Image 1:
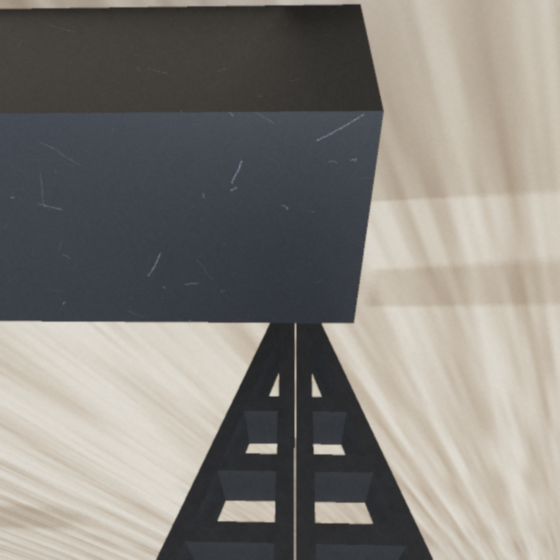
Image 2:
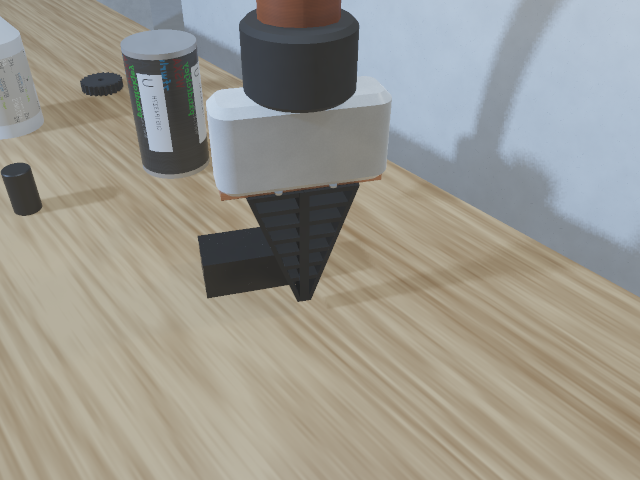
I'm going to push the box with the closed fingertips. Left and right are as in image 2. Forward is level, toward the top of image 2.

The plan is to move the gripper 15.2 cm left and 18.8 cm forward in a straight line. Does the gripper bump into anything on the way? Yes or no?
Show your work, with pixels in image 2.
Path of the gripper's tip: [302, 294] to [148, 163]
Height above the table: 1.3 cm to 1.3 cm
After 2.2 cm, a finger hits the box at [285, 253].
Answer: Yes
